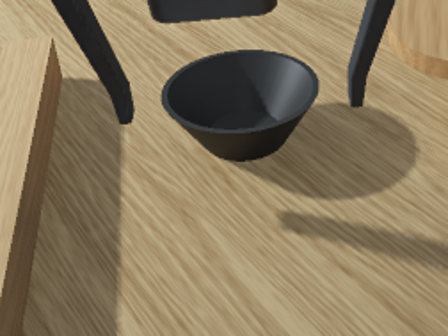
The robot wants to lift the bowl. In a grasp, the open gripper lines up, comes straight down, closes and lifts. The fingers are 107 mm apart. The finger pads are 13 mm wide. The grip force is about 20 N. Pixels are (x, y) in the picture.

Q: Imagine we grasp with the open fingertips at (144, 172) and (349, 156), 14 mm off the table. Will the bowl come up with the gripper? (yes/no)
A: no
